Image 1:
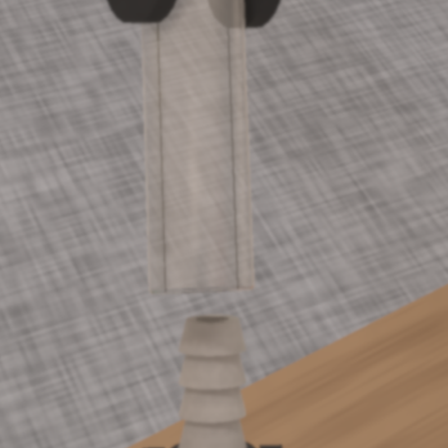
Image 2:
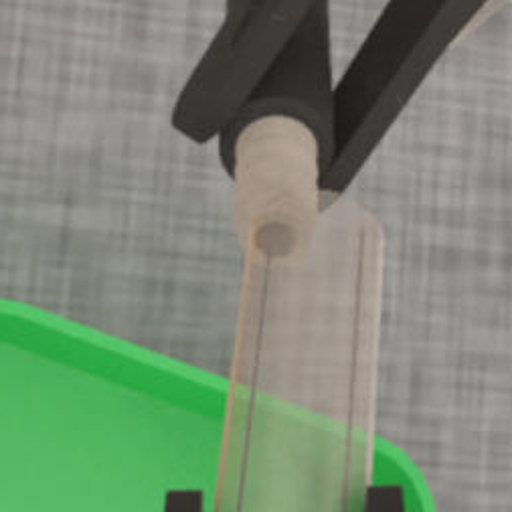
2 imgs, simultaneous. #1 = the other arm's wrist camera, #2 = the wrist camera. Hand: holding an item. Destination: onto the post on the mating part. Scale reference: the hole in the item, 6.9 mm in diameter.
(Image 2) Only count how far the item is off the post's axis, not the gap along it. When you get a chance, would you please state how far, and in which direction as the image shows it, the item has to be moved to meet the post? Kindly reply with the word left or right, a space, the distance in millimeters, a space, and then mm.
left 3 mm
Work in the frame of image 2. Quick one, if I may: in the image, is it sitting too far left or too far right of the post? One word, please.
right
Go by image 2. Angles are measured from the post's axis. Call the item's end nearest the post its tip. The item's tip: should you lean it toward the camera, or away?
away
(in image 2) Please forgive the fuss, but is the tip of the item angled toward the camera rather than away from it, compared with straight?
Yes
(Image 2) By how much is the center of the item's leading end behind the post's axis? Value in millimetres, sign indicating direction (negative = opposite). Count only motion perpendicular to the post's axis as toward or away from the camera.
-2
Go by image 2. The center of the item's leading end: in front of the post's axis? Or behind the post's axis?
in front
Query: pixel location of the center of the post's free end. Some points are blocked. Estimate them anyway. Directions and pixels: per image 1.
[212, 318]
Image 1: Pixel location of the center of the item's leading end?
[201, 291]
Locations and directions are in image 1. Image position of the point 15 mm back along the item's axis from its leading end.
[196, 132]
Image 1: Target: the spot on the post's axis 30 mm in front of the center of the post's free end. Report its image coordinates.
[212, 5]
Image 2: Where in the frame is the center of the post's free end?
[275, 240]
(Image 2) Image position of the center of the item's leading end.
[317, 237]
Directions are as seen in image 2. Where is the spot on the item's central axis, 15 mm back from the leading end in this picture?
[302, 390]
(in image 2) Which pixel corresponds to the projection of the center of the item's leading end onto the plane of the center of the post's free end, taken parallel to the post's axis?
[316, 213]
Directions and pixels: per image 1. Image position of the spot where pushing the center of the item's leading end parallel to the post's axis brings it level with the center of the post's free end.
[201, 325]
